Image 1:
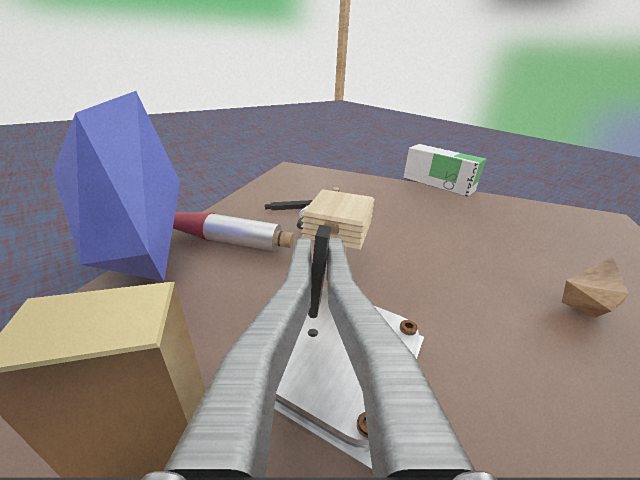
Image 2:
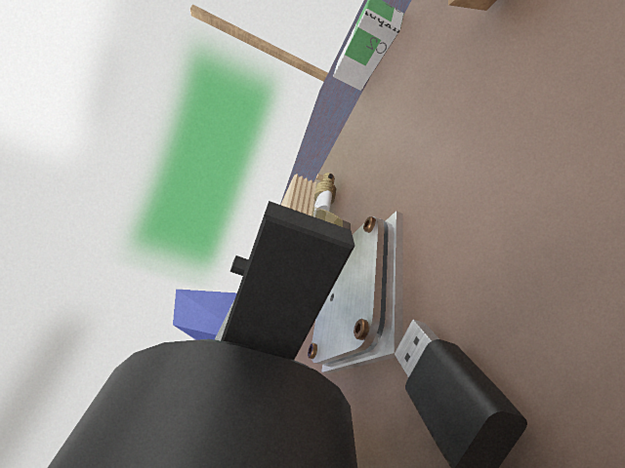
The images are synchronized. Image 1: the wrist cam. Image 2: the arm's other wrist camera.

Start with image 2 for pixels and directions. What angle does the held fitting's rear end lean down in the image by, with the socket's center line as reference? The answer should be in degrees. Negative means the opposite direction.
-1

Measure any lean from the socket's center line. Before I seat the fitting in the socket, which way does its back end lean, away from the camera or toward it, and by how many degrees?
Toward the camera, by 5 degrees.

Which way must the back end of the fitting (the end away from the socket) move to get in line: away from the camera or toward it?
Away from the camera
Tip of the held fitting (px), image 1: (313, 314)
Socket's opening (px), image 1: (313, 332)
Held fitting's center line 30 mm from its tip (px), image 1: (320, 251)
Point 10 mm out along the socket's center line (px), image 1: (313, 314)
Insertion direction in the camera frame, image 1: [-0.04, 0.84, 0.54]
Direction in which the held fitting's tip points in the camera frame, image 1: [-0.10, 0.81, 0.58]
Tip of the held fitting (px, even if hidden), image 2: (313, 291)
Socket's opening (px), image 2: (332, 297)
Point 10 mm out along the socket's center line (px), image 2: (312, 291)
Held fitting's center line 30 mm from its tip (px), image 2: (250, 269)
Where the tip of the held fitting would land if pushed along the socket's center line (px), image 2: (331, 297)
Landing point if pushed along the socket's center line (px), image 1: (312, 331)

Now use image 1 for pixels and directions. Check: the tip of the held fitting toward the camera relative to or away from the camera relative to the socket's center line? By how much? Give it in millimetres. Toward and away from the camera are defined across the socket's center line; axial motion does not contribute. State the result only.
Away, 0.5 mm
